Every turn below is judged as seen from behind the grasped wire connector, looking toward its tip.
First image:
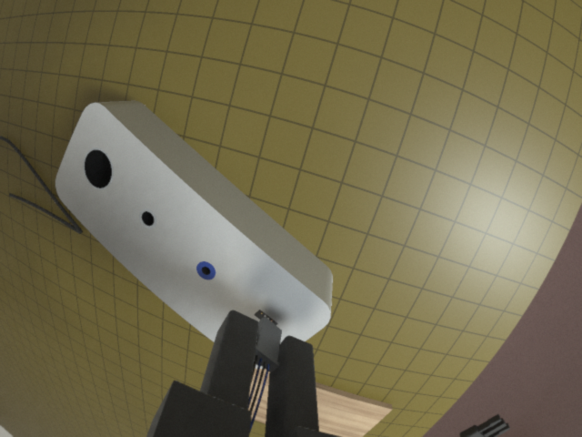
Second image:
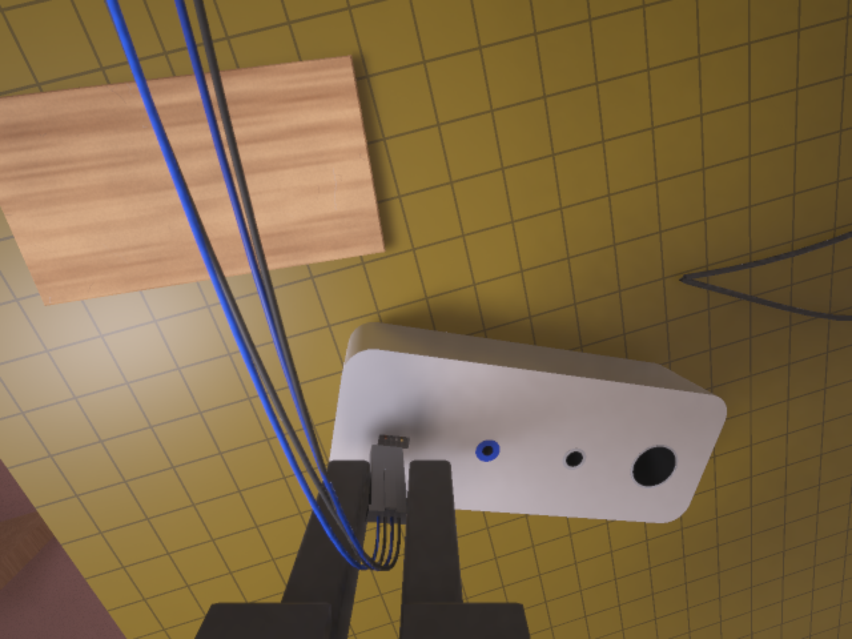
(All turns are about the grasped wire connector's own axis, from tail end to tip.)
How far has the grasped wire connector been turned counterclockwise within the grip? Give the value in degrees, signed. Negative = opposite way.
-14
